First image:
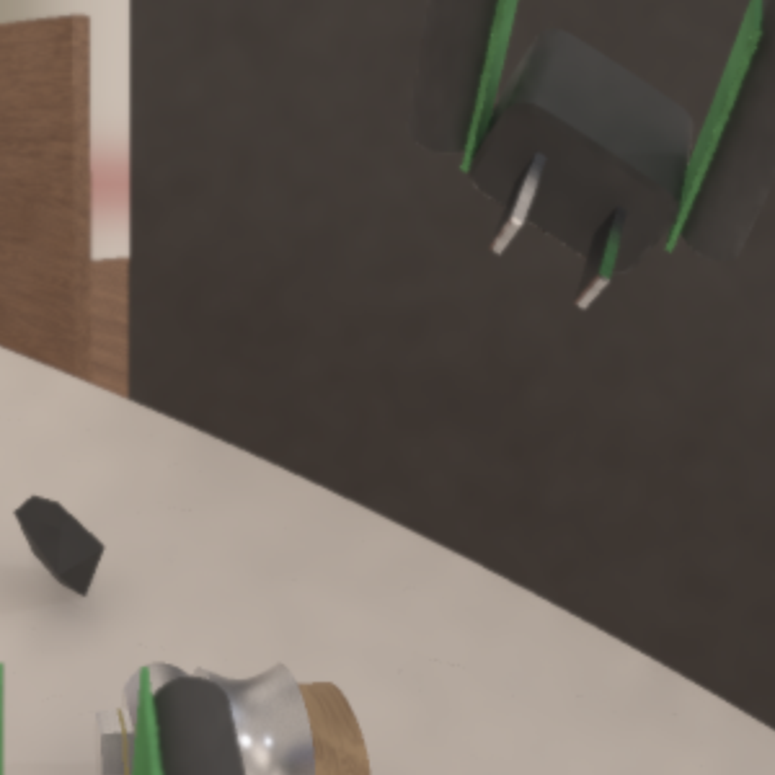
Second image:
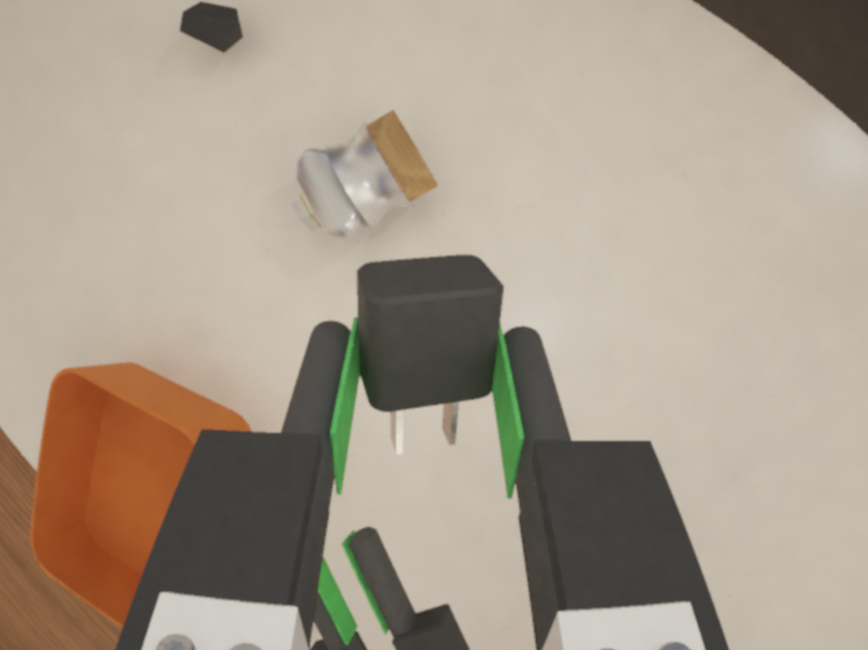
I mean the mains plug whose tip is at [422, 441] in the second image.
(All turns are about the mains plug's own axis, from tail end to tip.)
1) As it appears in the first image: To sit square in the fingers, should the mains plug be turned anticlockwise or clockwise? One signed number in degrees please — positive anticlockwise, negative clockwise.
15
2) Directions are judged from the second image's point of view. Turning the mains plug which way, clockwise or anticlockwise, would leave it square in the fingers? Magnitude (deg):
clockwise, 15°
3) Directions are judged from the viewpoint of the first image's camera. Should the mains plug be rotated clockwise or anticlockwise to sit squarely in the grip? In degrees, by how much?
anticlockwise, 15°
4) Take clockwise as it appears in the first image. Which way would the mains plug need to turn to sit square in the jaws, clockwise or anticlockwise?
anticlockwise
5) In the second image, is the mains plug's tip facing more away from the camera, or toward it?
away
